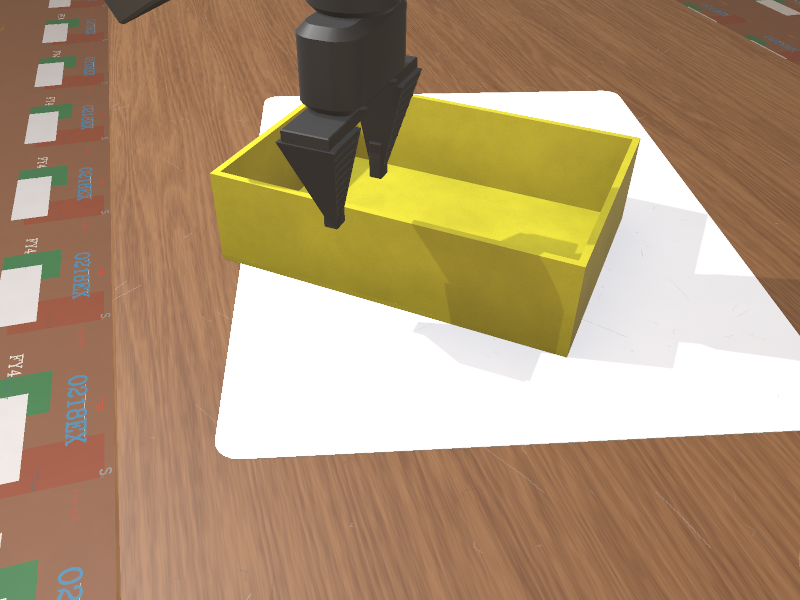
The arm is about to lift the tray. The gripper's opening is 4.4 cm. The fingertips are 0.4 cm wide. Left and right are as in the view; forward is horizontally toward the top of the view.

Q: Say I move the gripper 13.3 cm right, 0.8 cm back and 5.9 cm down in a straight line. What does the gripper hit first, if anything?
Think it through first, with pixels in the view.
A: Path of the gripper's tip: (357, 197) to (600, 301)
Height above the table: 6.1 cm to 0.2 cm
After 5.7 cm, a finger hits the tray at (450, 233).
Answer: The tray
